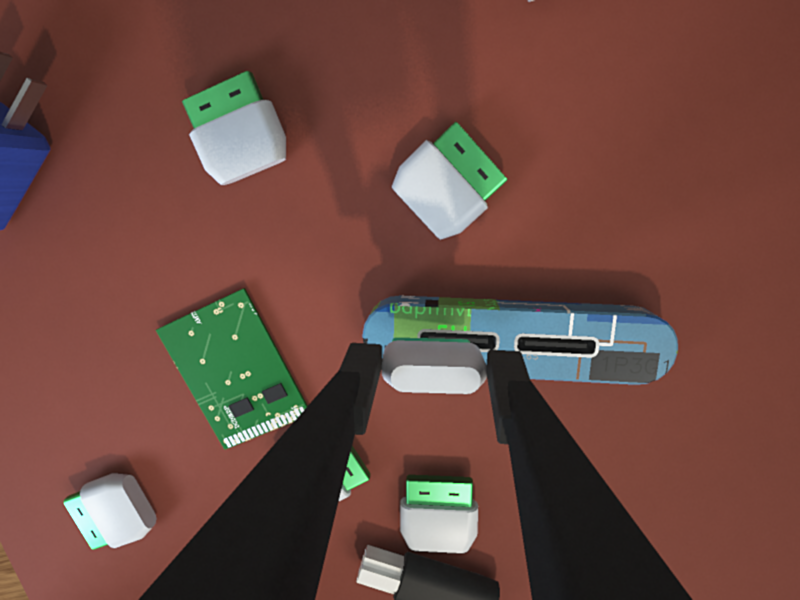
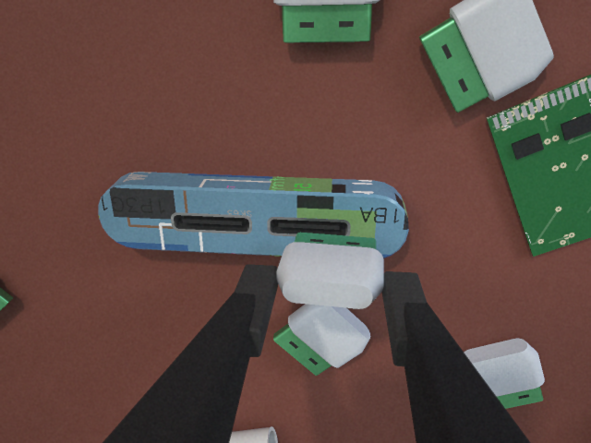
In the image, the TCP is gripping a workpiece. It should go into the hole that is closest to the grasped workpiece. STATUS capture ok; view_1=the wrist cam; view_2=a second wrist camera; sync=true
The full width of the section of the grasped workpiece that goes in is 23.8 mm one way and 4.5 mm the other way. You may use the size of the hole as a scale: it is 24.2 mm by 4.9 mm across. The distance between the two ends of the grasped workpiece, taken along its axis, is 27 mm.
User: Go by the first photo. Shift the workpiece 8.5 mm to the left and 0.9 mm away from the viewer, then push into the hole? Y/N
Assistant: No. That move goes the wrong way. Tilt the workpiece's back end 3.9° to the left, pivoting on its leading end. Shift the workpiece 8.5 mm to the right and 0.9 mm away from the viewer. Then push it straight in.
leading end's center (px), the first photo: x=430, y=345
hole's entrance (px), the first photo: x=458, y=340
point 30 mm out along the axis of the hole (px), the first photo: x=461, y=375
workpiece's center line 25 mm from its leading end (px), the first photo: x=435, y=376
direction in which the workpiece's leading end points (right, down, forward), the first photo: [0.01, -0.23, 0.97]
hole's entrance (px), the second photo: x=308, y=227
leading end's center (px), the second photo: x=335, y=241
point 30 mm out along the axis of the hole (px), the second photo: x=301, y=282
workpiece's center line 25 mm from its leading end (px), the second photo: x=327, y=288
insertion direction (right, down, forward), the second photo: [0.09, -0.46, 0.89]
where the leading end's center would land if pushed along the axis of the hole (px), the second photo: x=336, y=230
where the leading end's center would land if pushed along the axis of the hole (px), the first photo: x=431, y=338
